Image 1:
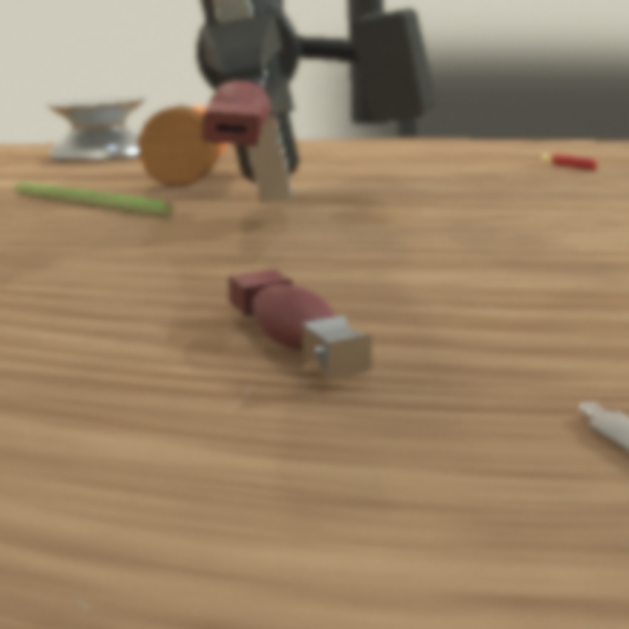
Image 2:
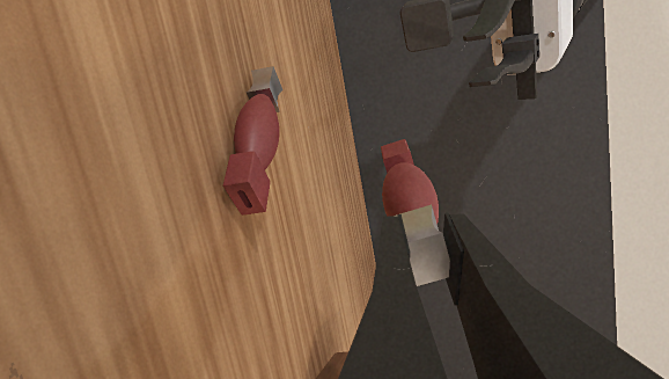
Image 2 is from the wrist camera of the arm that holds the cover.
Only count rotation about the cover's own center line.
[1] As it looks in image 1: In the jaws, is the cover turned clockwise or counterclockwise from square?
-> clockwise

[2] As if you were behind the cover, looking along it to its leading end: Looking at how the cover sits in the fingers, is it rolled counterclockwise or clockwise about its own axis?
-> counterclockwise
